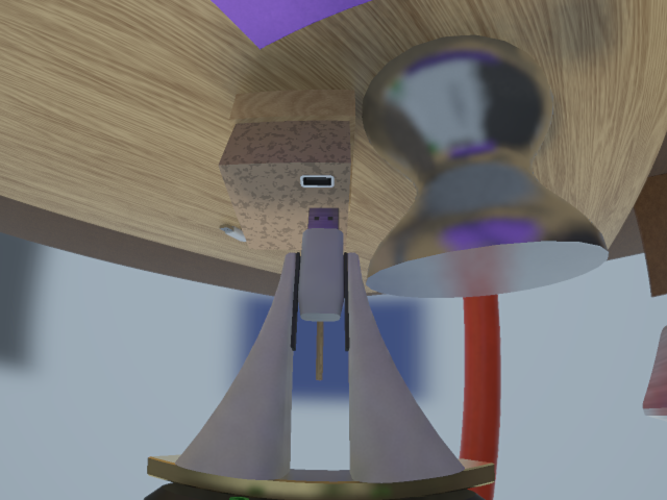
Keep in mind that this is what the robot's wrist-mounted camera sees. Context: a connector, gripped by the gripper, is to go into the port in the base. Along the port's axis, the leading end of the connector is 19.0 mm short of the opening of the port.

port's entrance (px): (317, 181)
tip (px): (324, 210)
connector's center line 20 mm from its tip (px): (322, 252)
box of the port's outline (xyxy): [302, 177, 331, 185]
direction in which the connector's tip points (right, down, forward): [0.01, -0.84, 0.55]
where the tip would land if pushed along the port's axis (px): (325, 178)
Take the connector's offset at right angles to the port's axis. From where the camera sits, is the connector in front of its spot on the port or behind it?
in front
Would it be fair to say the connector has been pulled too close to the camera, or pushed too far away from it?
pulled
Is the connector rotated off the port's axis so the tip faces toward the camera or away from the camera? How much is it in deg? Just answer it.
0°
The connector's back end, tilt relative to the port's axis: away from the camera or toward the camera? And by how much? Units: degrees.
0°
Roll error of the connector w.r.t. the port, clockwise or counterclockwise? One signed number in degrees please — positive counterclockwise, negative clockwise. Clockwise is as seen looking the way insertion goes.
0
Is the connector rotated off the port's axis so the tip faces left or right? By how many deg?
0°
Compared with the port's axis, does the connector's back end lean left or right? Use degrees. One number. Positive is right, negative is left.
0
